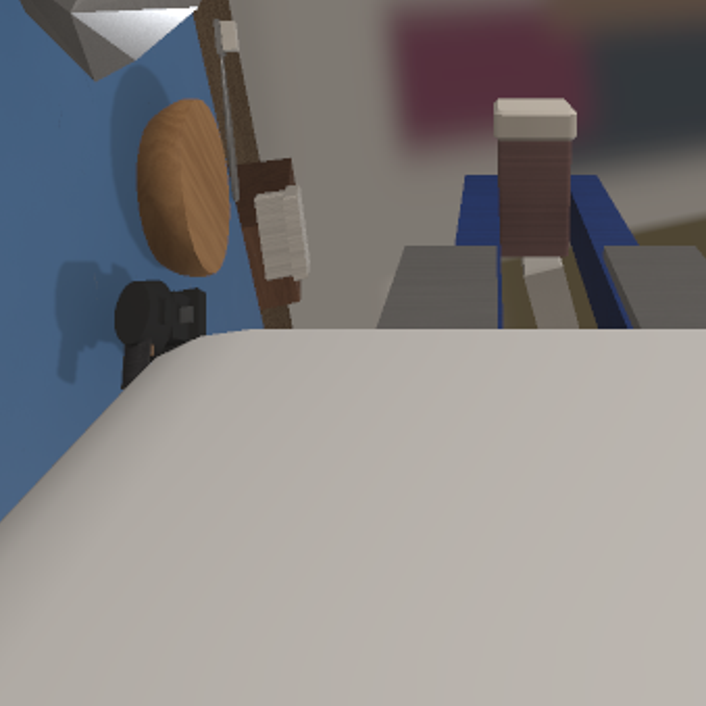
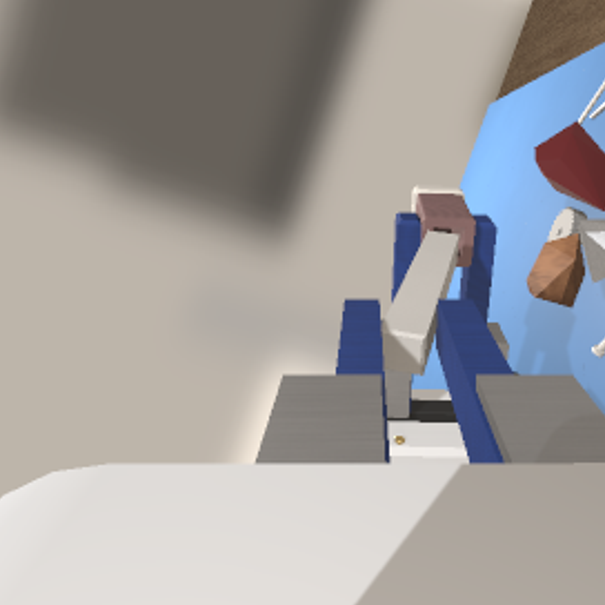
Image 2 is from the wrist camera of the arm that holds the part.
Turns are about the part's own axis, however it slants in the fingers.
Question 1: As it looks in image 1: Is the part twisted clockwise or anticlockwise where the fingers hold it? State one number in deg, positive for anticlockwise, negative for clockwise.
2
